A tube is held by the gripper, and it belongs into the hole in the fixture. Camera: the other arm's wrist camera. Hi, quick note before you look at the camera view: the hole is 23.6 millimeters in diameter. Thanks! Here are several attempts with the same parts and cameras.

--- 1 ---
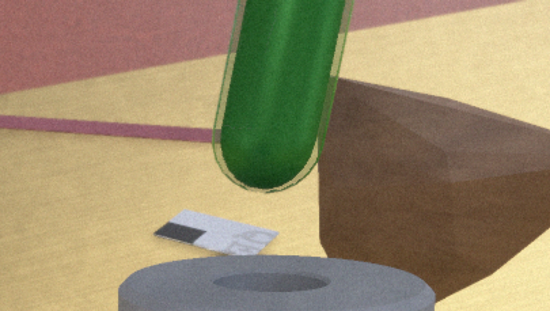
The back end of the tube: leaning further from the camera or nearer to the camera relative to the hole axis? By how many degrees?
7° further
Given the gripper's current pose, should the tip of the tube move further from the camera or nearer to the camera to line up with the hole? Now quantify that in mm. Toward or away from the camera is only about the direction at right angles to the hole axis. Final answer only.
2.0 mm nearer
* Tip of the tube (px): (256,191)
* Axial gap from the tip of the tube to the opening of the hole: 18.6 mm

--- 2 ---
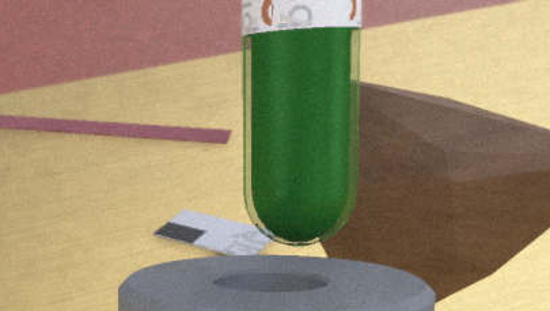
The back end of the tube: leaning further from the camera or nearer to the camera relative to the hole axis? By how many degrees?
1° further
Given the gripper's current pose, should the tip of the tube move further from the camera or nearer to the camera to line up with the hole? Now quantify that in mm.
2.0 mm nearer
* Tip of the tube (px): (298,244)
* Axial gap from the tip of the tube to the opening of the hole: 7.3 mm

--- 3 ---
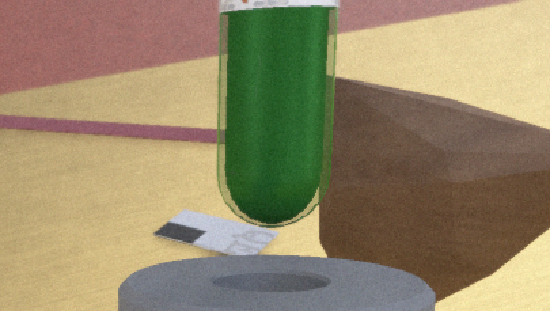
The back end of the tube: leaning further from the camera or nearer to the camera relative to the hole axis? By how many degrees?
0°
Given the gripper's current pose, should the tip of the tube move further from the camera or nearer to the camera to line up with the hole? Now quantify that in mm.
0.0 mm
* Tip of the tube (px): (271,226)
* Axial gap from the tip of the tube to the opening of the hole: 11.5 mm

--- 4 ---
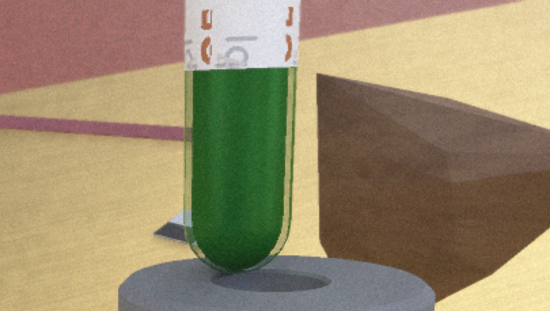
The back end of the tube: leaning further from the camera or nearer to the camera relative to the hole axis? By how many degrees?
0°
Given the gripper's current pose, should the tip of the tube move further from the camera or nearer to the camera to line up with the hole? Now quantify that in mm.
5.7 mm nearer
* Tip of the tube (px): (235,272)
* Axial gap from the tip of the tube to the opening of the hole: 0.5 mm

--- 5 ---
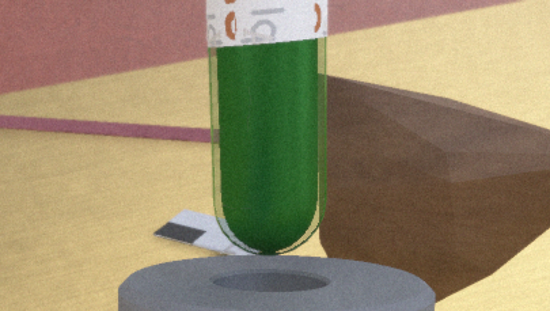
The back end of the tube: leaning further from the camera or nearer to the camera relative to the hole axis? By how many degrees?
3° nearer
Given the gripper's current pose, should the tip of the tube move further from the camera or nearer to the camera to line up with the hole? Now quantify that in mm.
0.1 mm further
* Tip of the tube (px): (269,253)
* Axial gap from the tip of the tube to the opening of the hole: 5.7 mm
